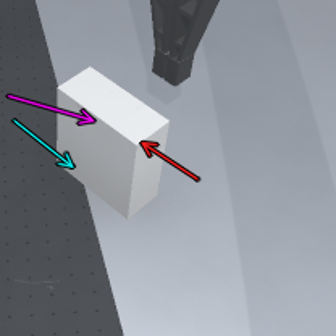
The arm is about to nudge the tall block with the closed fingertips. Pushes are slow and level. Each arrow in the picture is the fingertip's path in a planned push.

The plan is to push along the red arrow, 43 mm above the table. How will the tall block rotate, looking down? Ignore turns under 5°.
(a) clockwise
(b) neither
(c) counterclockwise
b
